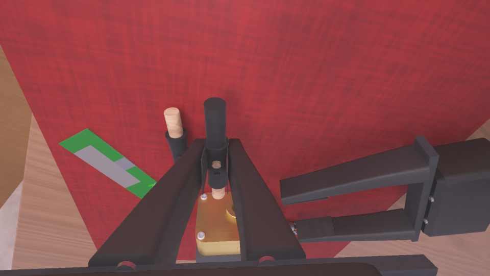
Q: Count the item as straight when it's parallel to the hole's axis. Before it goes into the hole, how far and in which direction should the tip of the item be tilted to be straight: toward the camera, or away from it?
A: 3° toward the camera
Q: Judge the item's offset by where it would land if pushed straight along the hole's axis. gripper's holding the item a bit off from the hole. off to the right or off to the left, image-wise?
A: to the left
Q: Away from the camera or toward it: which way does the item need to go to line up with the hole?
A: away
